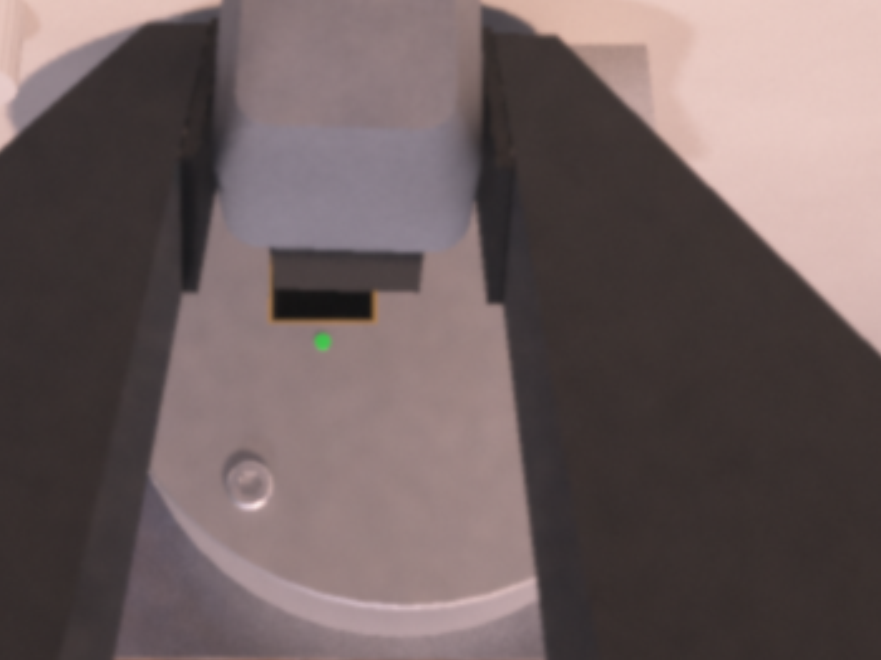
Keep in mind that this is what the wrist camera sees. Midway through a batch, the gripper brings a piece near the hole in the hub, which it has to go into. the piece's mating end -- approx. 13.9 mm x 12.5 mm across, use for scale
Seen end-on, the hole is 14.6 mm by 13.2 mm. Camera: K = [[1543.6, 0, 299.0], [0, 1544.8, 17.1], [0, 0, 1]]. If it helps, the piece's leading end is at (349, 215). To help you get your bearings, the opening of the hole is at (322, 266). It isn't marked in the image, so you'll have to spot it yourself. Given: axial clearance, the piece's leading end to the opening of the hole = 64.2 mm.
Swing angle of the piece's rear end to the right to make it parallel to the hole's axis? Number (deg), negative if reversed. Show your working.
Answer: Leading end at (349, 215)
30 mm back along its center line: (348, 62)
If it were straight, that would be at (348, 62)
The difference has a component of 0.0 px to the left
At about 14.09 px/mm, that's 0.0 / 14.09 = 0.0 mm
Its rear end leans asin(0.0 / 30) = 0° that way
Final answer: 0

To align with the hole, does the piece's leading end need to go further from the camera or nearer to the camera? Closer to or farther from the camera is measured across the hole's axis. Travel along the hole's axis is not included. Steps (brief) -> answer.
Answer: Leading end at (349, 215), hole at (322, 266)
Gap along the axis ≈ 64.2 mm
Pushed straight in, it lands at (350, 402)
Its miss has a component of 137.4 px nearer to the camera
Scale that way ≈ 7.67 px/mm
Offset = 137.4 / 7.67 = 17.9 mm
Final answer: further

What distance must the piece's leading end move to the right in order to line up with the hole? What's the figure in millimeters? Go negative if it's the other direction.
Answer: -3.0

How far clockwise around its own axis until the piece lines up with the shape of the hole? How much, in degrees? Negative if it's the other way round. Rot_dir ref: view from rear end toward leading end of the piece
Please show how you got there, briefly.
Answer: Across its leading end, its midline runs from (278, 213) to (420, 217)
Matched to the hole, that would run from (278, 215) to (420, 215)
So it's rolled about 2° clockwise
Final answer: -2

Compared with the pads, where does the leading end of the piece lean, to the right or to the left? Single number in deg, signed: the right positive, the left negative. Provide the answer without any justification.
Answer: 1
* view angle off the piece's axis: 21 deg
